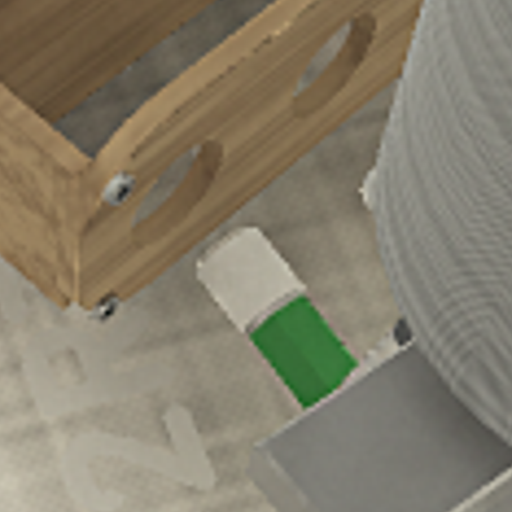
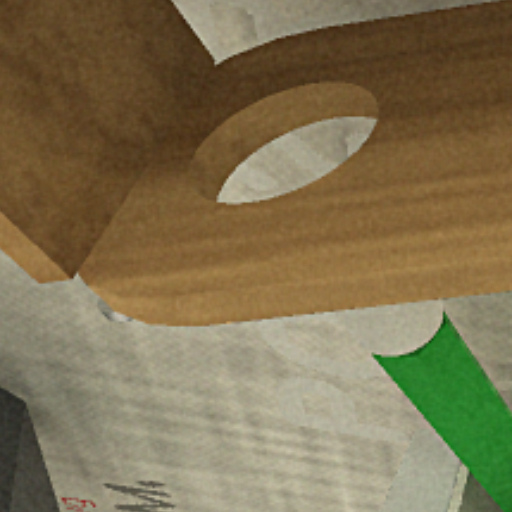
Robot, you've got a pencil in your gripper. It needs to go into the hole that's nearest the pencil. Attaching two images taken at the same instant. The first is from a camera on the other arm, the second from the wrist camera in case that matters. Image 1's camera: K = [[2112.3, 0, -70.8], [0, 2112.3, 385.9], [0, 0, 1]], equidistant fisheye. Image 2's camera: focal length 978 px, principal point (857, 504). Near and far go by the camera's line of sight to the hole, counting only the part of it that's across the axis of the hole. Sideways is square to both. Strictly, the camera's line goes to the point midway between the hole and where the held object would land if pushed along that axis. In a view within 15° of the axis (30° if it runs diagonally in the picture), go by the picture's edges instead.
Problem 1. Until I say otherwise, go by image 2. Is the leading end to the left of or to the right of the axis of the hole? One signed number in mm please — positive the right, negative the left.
-1
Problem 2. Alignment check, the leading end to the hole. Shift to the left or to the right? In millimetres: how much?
right, 1 mm
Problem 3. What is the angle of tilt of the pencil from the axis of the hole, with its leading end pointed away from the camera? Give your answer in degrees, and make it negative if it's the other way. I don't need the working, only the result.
-12
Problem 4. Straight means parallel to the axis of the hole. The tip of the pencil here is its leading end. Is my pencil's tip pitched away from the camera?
No.
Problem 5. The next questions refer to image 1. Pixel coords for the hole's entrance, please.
(176, 193)
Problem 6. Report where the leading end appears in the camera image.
(223, 246)
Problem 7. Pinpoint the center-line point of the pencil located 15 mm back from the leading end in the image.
(296, 340)
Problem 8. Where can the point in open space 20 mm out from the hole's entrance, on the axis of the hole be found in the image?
(293, 293)
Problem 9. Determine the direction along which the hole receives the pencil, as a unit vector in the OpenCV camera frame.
[-0.68, -0.64, 0.37]
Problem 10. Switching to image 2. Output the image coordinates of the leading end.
(352, 256)
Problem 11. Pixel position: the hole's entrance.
(308, 173)
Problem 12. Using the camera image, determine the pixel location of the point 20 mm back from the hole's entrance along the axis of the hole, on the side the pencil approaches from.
(421, 330)
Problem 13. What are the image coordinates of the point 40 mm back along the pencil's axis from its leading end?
(495, 447)
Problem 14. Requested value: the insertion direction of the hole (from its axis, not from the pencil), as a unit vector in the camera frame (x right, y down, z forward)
[-0.15, -0.56, -0.81]
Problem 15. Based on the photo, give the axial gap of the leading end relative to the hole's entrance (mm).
9 mm
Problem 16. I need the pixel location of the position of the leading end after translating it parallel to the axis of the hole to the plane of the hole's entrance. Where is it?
(293, 176)
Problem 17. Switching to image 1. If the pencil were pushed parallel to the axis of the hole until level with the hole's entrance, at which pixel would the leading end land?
(168, 199)
